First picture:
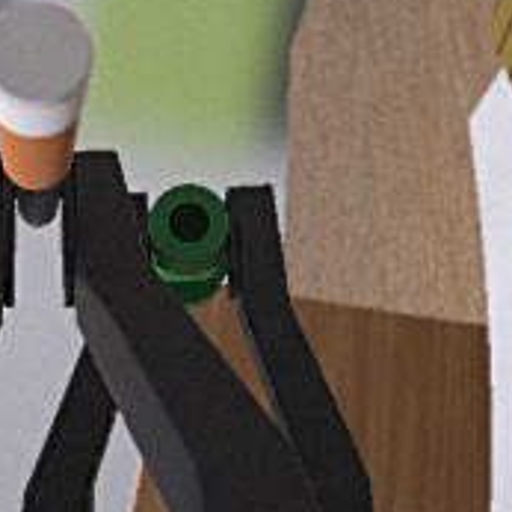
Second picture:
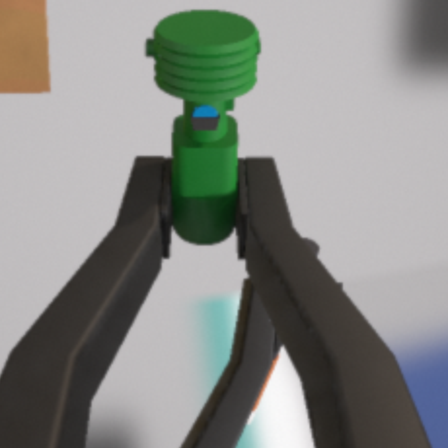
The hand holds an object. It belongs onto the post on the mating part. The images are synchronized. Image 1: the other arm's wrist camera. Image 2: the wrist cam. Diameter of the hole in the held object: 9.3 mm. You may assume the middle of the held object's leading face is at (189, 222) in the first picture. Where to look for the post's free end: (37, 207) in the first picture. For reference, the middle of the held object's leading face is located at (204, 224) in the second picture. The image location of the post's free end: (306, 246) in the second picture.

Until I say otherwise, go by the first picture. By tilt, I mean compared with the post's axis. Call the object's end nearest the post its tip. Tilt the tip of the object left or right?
Right
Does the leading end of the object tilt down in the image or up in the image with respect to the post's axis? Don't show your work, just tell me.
Up
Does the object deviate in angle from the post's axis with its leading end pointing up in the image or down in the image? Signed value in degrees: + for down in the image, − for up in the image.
-6.3
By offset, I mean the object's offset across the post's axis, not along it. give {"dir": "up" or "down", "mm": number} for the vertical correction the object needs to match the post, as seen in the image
{"dir": "up", "mm": 3}
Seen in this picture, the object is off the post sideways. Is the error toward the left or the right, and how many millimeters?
Toward the right, 34 mm
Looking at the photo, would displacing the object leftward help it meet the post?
Yes
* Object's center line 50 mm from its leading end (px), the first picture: (184, 262)
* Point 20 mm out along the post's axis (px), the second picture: (324, 193)
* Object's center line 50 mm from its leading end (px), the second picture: (205, 68)
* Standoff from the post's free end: 6 mm
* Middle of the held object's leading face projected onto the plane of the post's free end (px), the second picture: (200, 240)
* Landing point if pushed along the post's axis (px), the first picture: (194, 219)
